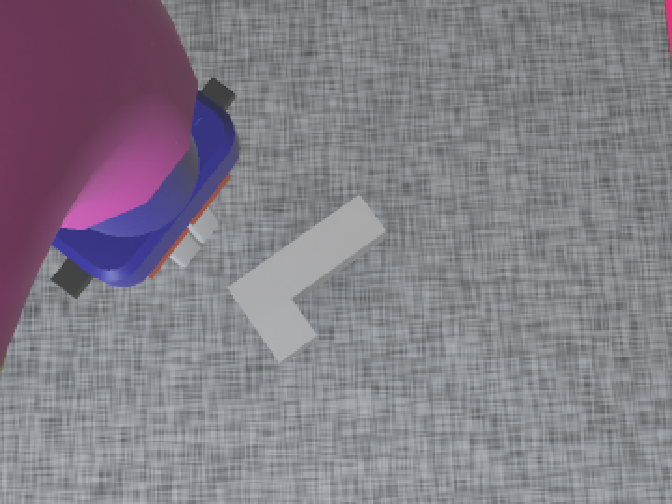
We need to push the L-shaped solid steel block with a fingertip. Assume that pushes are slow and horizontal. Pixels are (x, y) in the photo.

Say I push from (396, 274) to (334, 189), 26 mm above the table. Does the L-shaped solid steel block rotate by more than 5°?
Yes
